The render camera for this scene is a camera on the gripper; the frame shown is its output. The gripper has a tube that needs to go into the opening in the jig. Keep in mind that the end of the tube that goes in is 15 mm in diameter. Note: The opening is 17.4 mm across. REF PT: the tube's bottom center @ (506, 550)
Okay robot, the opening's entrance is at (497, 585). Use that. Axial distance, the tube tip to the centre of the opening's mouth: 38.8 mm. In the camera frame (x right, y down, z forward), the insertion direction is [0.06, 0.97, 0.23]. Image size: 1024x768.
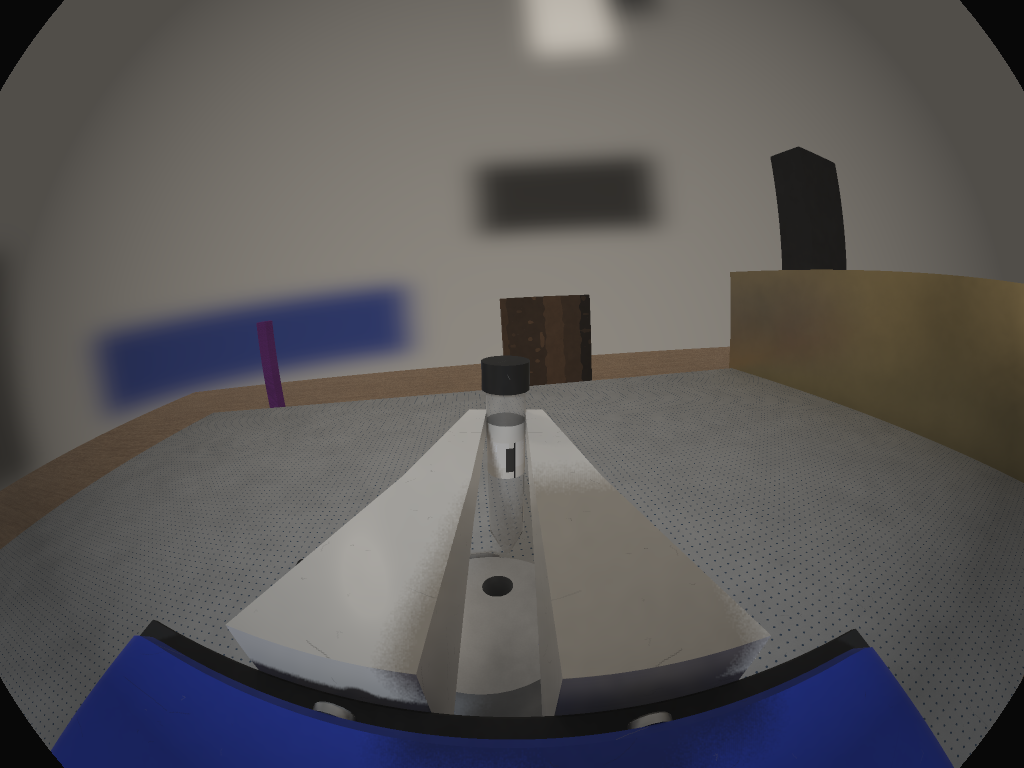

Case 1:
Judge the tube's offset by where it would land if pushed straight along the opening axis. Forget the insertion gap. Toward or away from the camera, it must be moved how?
Away from the camera
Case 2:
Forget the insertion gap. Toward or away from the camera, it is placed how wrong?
Too much toward the camera
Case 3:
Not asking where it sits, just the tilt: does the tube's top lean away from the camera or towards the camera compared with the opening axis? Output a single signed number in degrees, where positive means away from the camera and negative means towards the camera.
-3
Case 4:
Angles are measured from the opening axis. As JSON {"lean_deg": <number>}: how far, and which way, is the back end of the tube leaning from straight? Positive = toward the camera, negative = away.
{"lean_deg": 3}
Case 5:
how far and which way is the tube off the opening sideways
7 mm right
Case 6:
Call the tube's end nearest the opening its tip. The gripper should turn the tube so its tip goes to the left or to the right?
So the tip goes to the right.
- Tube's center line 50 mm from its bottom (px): (506, 457)
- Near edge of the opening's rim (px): (498, 596)
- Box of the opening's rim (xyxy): [482, 575, 513, 596]
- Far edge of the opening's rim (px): (496, 575)
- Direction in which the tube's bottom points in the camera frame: [0.00, 0.96, 0.27]
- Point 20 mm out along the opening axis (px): (494, 560)
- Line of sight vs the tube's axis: 48°
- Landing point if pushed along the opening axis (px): (511, 604)
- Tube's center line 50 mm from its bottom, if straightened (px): (498, 455)
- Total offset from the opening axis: 17 mm
